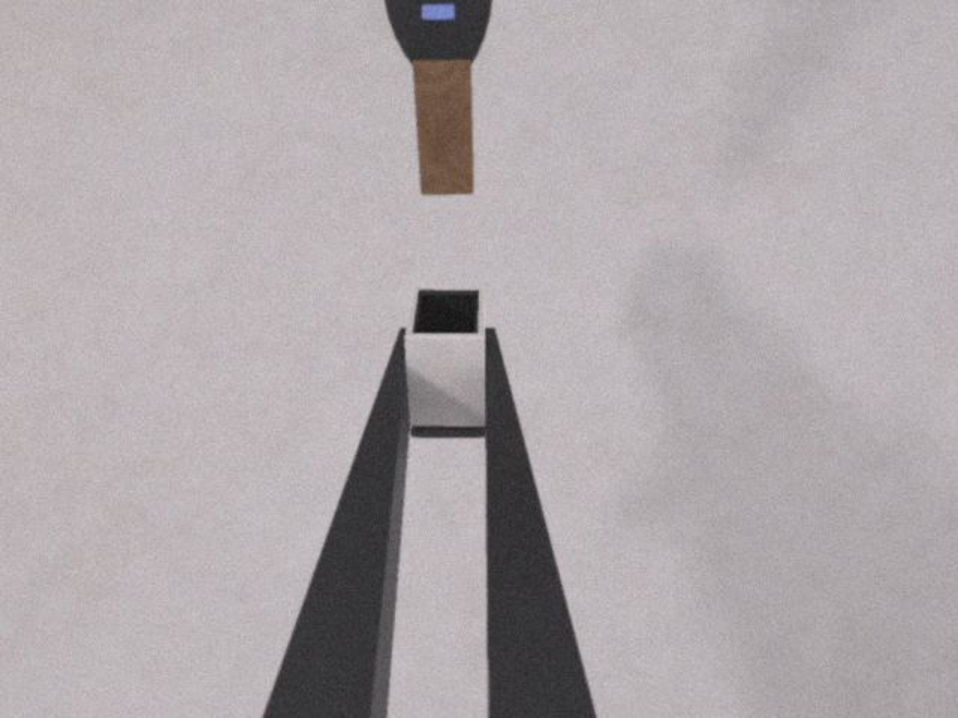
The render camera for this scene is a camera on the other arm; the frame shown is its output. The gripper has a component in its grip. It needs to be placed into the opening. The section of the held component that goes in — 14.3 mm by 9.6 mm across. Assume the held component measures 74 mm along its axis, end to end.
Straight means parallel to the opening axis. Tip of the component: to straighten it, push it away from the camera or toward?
Toward
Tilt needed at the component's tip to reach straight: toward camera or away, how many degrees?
Toward, 2°
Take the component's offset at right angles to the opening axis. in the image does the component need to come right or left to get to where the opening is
left
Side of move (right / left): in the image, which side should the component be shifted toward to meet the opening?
Left
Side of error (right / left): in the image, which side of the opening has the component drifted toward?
Right
